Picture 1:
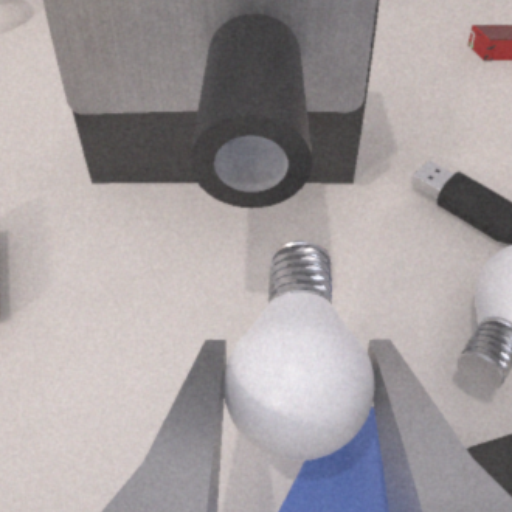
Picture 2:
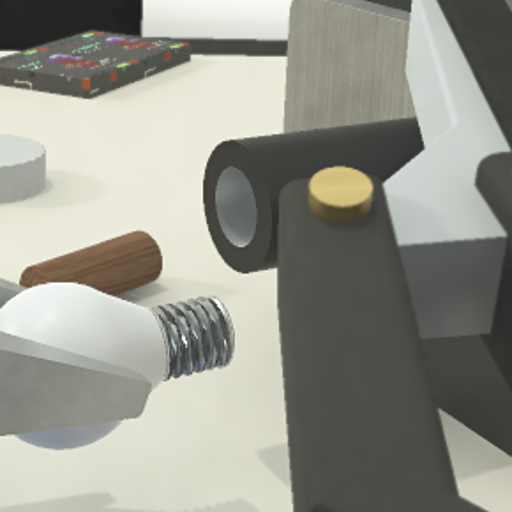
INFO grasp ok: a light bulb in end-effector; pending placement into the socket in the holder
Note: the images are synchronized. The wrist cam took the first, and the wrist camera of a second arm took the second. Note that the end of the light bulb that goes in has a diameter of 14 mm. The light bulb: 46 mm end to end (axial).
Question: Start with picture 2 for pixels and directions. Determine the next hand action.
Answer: Tilt the light bulb's tail end 3 degrees nearer to the camera, pivoting on its leading end. Move the light bulb 22.4 mm toward the top of the picture and 1.8 mm further from the camera. Then push it straight in.
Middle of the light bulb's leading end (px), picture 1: x=300, y=258
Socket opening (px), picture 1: x=251, y=165
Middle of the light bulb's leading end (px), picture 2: x=218, y=330
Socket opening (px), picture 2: x=235, y=207
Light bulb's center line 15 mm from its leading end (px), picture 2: x=145, y=346
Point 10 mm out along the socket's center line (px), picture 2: x=189, y=214
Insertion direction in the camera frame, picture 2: [0.90, -0.12, 0.43]
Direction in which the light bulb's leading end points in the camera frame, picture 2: [0.91, -0.15, 0.38]
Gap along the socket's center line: 9.3 mm
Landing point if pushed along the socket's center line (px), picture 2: x=261, y=322
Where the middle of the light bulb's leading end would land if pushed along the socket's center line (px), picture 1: x=298, y=228
